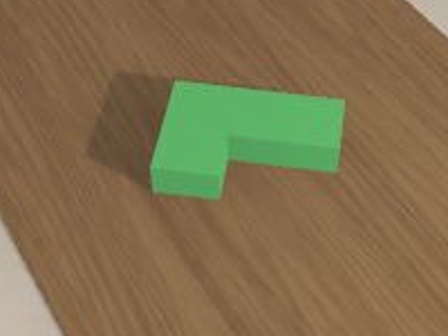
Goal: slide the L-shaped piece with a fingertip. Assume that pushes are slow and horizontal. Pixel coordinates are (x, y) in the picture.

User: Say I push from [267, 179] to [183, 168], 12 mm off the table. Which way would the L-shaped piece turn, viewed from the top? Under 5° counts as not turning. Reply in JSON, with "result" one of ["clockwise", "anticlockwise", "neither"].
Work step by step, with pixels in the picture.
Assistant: In the picture, it goes mostly left.
The center of mass is at [240, 134]. Projected to the push's height, it's at [240, 128].
The push's line passes below the center of mass.
Pushing left, below the center of mass, turns it clockwise.
Answer: {"result": "clockwise"}
